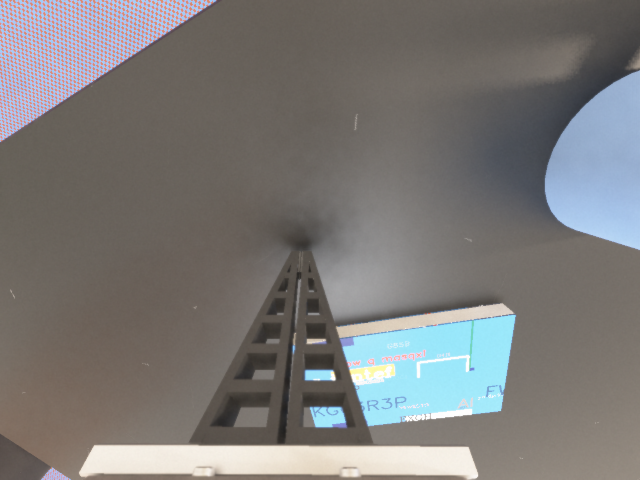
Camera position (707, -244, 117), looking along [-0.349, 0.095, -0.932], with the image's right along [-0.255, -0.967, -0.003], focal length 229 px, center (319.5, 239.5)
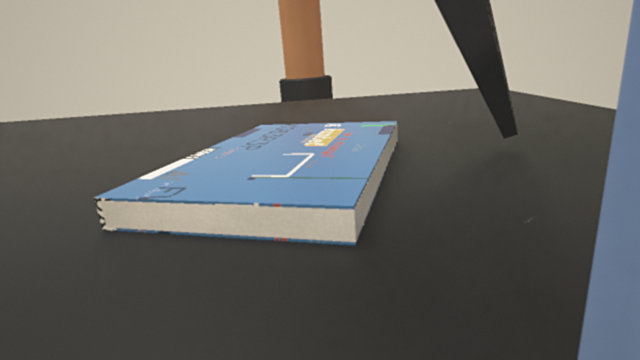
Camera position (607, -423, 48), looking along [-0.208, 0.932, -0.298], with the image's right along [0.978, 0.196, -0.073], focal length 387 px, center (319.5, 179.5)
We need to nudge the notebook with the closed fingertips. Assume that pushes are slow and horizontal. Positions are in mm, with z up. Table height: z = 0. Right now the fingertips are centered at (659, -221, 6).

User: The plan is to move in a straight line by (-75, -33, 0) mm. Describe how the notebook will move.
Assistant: It slides along with almost no turn.

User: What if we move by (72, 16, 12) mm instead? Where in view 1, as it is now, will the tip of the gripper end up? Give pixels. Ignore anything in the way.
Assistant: (205, 113)
